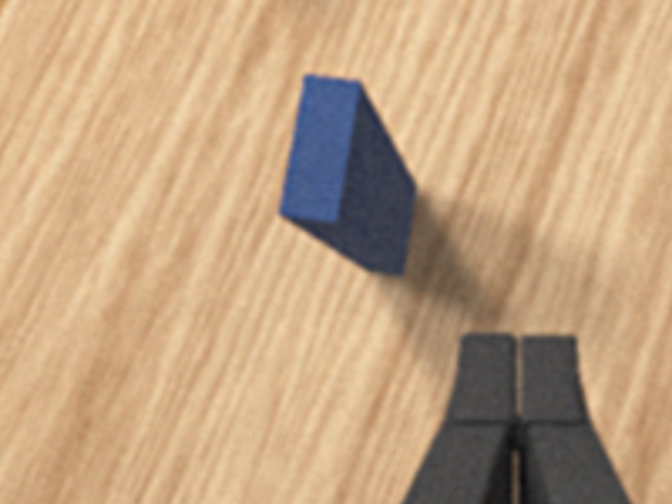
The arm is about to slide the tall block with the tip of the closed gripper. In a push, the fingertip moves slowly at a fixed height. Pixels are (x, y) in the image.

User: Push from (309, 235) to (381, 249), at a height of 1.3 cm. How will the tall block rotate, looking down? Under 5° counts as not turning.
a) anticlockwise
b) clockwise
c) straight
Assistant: a
